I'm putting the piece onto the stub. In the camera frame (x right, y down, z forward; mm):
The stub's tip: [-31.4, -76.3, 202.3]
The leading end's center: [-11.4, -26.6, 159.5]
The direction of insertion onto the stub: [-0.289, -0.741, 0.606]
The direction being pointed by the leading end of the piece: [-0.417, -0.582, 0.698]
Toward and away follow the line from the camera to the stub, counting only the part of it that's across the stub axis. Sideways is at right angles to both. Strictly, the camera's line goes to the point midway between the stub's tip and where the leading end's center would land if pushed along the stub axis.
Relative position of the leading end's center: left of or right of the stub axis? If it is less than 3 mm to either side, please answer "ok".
ok
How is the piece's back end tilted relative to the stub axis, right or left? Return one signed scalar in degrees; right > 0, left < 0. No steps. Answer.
10.1
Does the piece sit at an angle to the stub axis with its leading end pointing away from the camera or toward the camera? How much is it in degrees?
7.9° away
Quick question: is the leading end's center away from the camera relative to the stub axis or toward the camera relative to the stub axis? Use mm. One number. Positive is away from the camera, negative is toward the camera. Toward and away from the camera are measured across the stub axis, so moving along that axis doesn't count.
-1.6
